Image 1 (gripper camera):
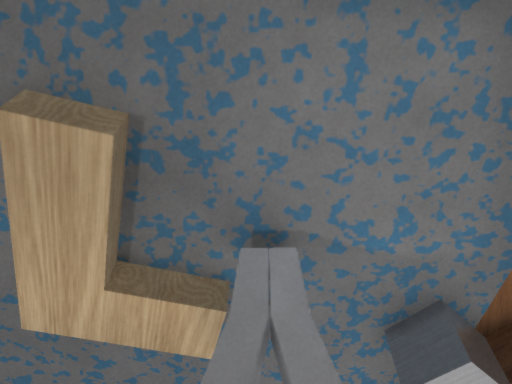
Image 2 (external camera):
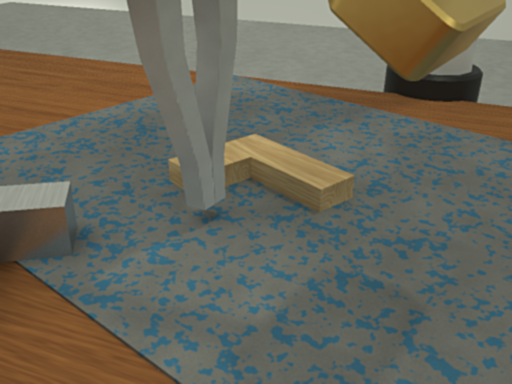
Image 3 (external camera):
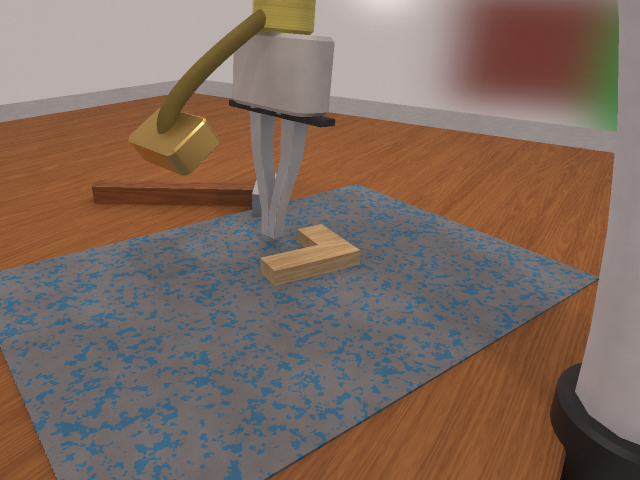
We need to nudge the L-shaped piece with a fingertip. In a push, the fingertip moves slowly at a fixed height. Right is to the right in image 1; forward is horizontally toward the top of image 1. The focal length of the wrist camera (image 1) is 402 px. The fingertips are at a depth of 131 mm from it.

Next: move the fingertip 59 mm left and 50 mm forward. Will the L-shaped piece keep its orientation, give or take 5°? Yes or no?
No

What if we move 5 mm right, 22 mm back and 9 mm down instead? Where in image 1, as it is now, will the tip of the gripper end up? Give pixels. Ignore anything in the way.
(281, 287)

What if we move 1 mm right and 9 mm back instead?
(270, 281)
